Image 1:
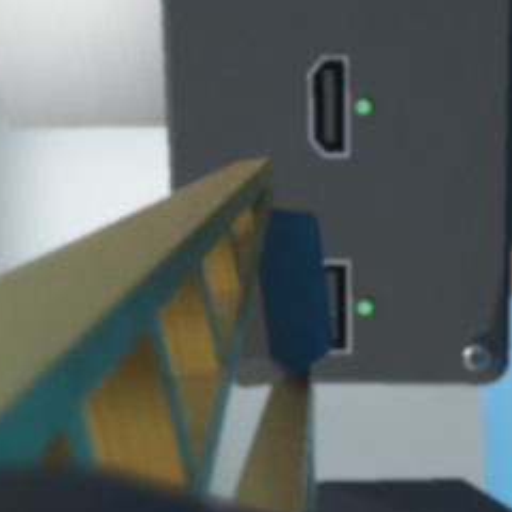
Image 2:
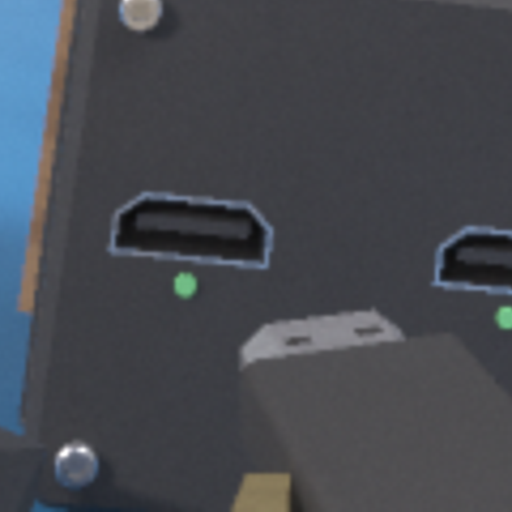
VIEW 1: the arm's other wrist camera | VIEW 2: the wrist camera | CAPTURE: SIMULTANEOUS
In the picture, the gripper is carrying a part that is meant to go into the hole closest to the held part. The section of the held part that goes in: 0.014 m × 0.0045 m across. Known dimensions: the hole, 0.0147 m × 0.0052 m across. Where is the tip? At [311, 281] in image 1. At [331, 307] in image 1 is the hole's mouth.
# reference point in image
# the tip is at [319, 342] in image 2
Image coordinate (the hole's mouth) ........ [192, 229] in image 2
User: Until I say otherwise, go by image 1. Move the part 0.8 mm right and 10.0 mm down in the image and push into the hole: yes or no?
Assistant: No. Swing the part's tail end 3.1 degrees right and 10.7 degrees down in the image, pivoting on its tip. Roll it 8.4 degrees clockwise, as seen from its tail end. Then make that move, and guide it straight in.
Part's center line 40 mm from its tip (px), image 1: [253, 297]
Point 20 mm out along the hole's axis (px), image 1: [320, 341]
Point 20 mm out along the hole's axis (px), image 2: [199, 317]
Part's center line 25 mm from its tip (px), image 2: [417, 482]
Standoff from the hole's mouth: 24.3 mm
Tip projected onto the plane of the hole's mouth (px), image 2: [294, 232]
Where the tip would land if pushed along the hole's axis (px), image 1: [326, 246]
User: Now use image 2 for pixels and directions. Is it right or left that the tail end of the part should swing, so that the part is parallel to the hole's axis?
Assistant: Left
